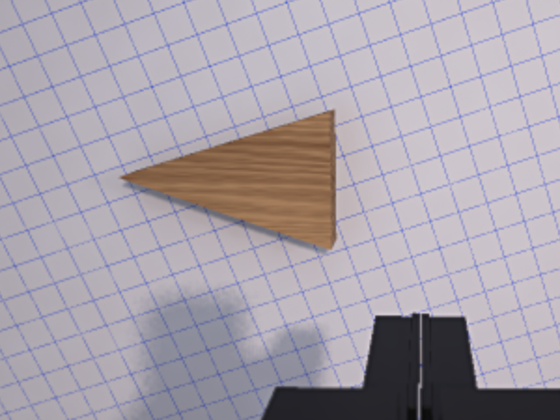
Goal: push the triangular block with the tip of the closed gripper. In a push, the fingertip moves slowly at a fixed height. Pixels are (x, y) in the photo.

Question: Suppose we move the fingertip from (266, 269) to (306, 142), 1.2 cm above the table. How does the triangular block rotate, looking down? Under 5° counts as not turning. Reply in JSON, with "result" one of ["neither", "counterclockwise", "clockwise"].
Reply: {"result": "counterclockwise"}
